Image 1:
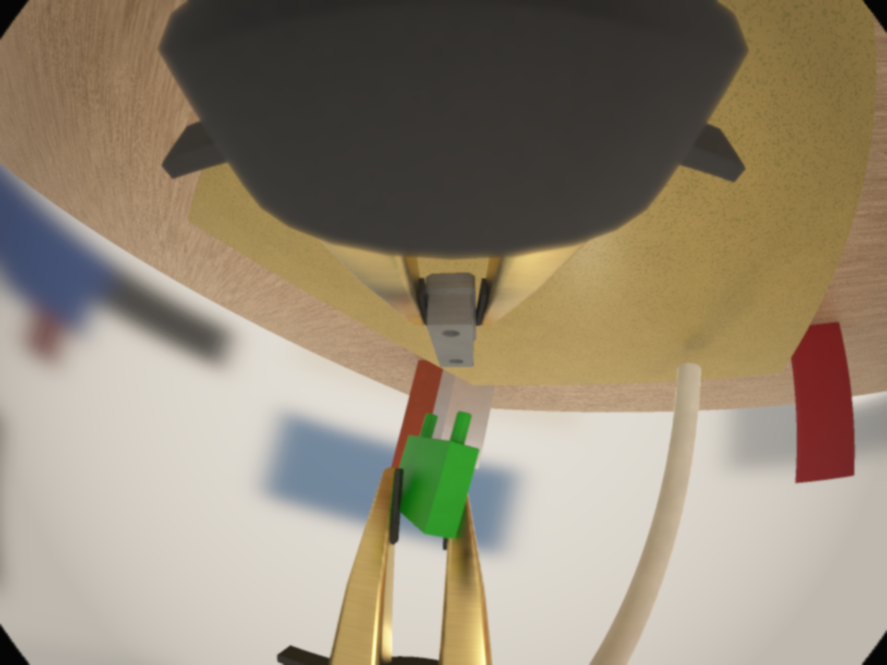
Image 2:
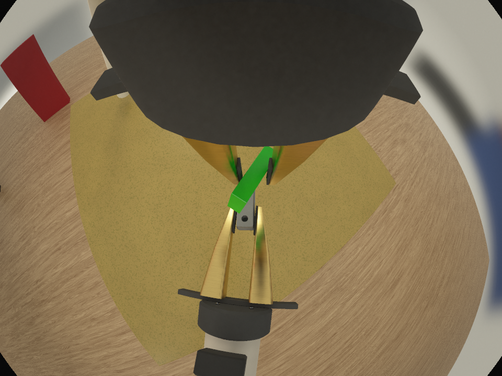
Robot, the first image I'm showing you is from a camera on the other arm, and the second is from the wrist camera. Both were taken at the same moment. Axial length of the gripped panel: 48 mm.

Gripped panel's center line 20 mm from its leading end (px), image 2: (249, 184)
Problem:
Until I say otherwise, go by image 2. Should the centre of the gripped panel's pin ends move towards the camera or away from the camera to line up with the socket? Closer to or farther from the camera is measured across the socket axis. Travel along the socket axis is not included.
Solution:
Towards
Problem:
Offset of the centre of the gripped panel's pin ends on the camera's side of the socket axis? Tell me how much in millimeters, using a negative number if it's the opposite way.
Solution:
-2.7
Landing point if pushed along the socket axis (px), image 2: (247, 200)
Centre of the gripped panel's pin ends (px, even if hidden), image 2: (245, 191)
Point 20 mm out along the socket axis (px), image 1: (452, 392)
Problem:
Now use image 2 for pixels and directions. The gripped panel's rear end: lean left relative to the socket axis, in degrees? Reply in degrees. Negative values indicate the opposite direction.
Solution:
-13.6
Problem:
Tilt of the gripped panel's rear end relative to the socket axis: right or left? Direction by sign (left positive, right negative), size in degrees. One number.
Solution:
-13.6
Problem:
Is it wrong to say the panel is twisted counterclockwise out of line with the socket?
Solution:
Yes
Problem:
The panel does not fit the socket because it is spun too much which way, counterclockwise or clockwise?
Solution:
clockwise
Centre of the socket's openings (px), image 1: (453, 349)
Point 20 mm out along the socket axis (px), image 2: (243, 197)
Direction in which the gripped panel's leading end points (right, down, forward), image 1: [0.26, -0.89, 0.37]
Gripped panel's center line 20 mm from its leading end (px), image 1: (434, 457)
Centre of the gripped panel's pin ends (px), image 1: (446, 413)
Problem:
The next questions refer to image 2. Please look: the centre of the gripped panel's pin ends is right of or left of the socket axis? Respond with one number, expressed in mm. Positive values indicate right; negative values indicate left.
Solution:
3.6
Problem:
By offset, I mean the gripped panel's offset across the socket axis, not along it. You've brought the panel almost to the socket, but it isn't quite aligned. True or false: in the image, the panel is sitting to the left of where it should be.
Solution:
False
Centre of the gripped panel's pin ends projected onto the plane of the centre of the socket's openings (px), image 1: (448, 352)
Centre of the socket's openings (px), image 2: (245, 203)
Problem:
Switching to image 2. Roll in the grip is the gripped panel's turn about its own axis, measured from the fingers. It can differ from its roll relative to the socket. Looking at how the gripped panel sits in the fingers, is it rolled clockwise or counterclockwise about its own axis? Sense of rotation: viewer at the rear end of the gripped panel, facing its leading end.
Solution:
Clockwise
